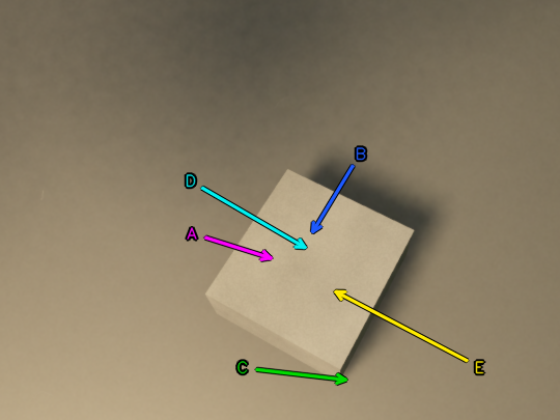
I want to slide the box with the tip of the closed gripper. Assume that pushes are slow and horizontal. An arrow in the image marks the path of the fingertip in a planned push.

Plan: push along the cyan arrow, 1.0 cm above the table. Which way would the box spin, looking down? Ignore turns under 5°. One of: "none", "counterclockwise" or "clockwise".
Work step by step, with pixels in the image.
The push goes from (202, 188) to (304, 247).
In the image, it goes mostly right.
The center of mass is at (312, 273).
The push's line passes above the center of mass.
Pushing right, above the center of mass, turns it clockwise.
Answer: clockwise
